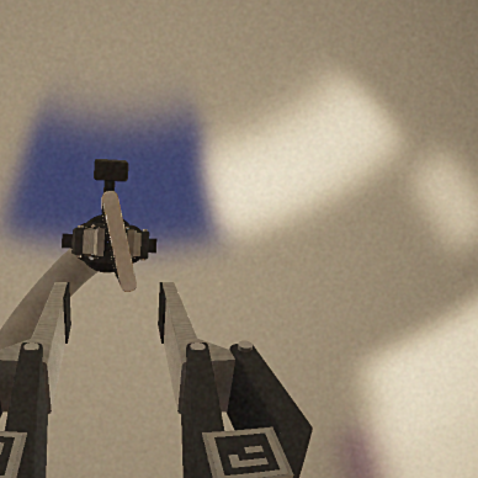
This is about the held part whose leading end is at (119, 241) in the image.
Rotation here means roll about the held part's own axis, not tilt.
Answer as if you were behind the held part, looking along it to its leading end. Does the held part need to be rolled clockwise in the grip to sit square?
no
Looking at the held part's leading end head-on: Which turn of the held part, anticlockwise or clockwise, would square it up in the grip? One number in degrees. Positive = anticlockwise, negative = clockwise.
-15
